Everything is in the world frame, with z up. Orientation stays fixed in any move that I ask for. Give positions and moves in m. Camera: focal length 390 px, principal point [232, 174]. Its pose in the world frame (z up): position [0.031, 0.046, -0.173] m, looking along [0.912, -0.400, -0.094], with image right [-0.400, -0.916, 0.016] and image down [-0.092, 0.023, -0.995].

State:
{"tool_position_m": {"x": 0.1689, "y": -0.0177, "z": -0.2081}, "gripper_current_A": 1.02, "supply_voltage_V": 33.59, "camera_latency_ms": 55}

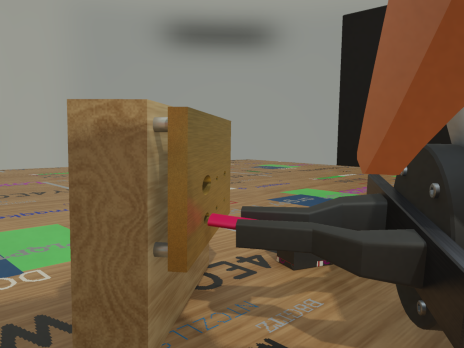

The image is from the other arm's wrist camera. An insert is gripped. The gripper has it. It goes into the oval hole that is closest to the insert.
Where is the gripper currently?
{"x": 0.1689, "y": -0.0177, "z": -0.2081}
